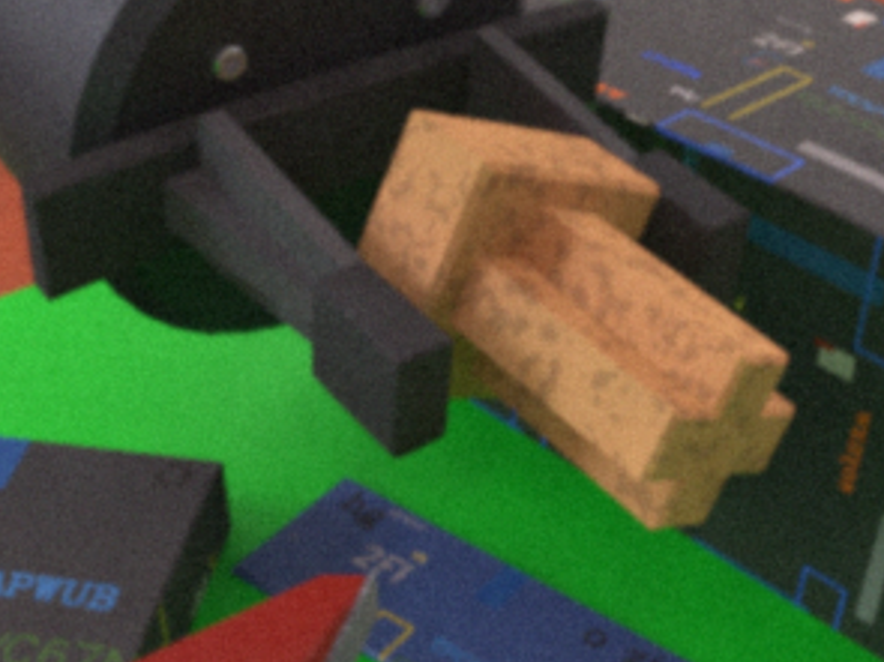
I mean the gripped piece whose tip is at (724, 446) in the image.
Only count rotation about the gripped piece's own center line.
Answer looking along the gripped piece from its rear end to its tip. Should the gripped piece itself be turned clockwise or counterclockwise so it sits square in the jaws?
Clockwise
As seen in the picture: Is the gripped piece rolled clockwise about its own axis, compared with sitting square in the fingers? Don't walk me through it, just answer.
Yes
